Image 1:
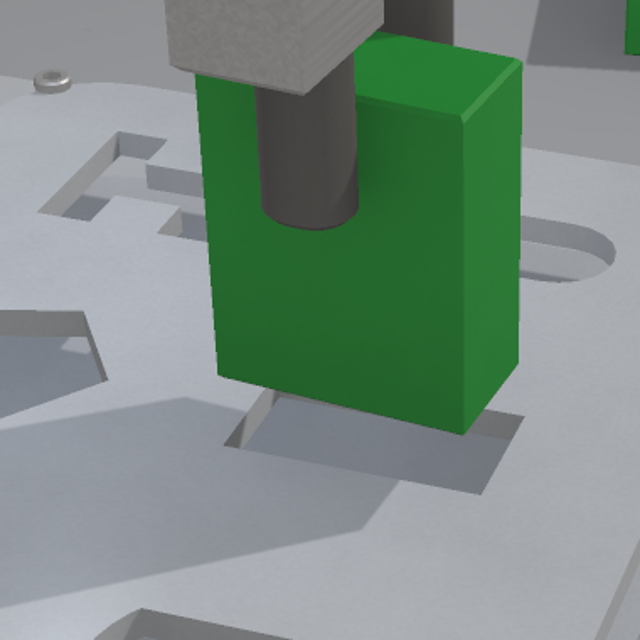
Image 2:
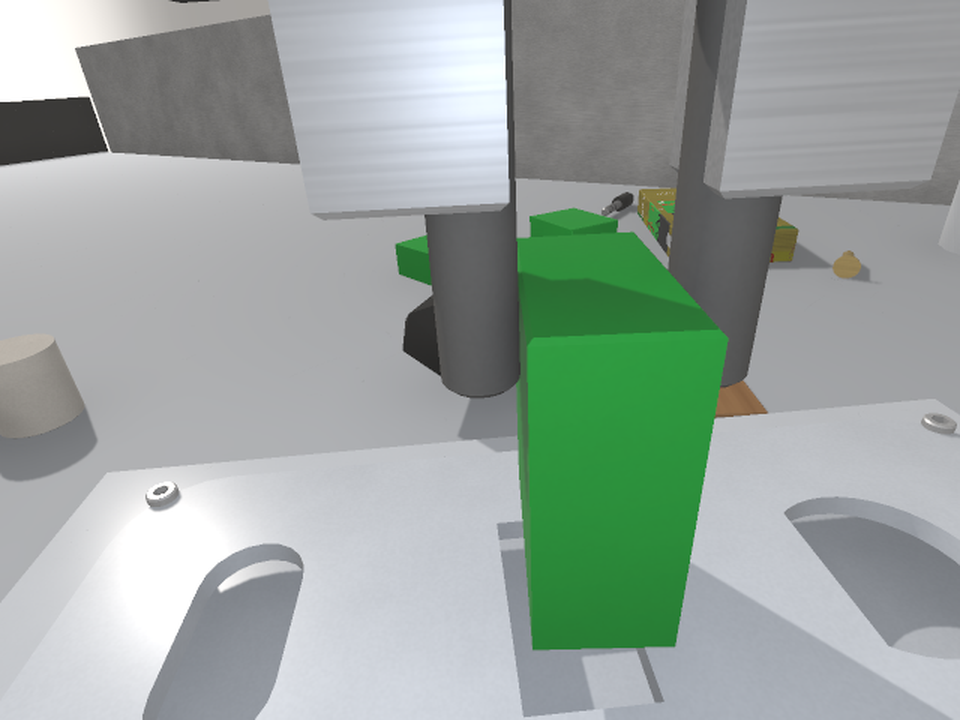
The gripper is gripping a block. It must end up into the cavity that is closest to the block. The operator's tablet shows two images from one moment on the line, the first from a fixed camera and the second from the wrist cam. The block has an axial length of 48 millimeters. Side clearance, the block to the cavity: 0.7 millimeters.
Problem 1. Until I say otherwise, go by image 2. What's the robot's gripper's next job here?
Turn the block 4.9 degrees counterclockwise, as seen from its tail end. Move the block 2.5 mm left and 1.0 mm to the near side. Then slide it straight in.
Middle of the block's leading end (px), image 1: (369, 373)
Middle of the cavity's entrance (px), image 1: (375, 430)
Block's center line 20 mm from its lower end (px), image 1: (365, 250)
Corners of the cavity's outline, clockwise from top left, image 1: (277, 370), (525, 416), (481, 495), (222, 445)
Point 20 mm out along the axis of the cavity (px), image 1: (372, 312)
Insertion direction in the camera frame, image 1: [-0.04, 0.81, 0.58]
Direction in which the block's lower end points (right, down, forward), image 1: [-0.04, 0.81, 0.58]
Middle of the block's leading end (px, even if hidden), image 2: (582, 546)
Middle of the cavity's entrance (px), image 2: (566, 597)
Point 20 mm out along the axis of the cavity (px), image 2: (568, 512)
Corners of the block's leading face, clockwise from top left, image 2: (522, 478), (615, 474), (668, 645), (536, 648)
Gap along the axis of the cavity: 11.6 mm
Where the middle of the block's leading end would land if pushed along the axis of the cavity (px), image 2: (580, 594)
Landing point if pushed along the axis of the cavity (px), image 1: (371, 441)
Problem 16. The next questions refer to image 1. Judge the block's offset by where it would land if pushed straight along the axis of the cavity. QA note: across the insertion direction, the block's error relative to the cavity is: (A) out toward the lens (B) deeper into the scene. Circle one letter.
A
